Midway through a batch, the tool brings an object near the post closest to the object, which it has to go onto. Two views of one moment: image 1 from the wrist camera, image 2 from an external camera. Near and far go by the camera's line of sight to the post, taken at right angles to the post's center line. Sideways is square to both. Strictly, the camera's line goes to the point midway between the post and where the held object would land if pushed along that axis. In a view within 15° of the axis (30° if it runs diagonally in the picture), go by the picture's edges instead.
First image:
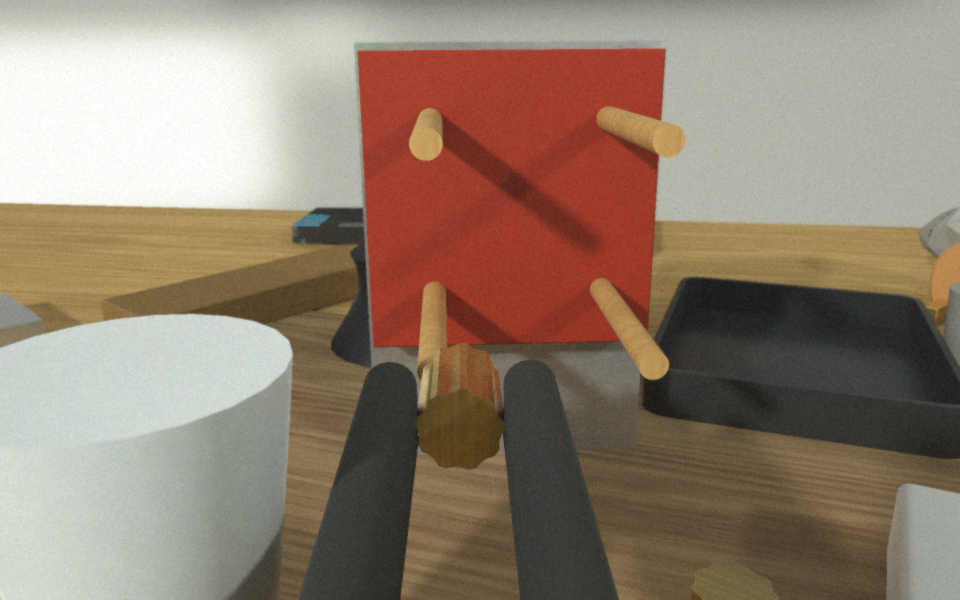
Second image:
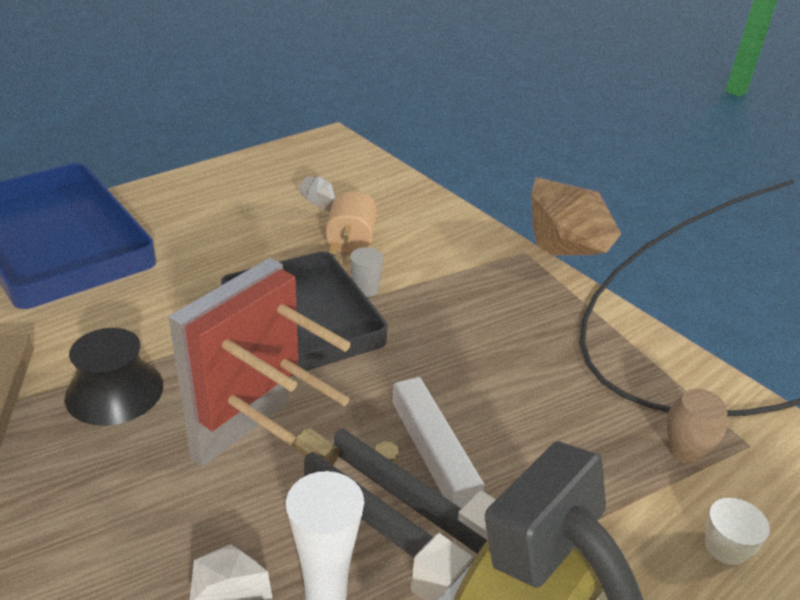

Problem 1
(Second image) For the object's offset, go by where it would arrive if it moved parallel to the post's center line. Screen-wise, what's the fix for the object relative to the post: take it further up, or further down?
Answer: Take it further down on the screen.

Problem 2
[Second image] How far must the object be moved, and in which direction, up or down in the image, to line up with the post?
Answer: 3.9 mm down

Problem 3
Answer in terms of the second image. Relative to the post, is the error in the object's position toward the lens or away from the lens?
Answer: Away from the lens
